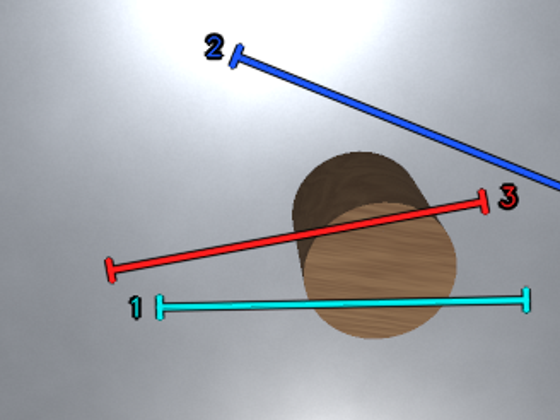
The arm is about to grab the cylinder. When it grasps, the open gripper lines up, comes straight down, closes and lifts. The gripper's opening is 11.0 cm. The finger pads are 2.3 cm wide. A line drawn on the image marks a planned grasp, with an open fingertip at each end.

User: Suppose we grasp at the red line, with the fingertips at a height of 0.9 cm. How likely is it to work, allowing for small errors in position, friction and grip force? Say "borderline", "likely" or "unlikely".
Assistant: likely
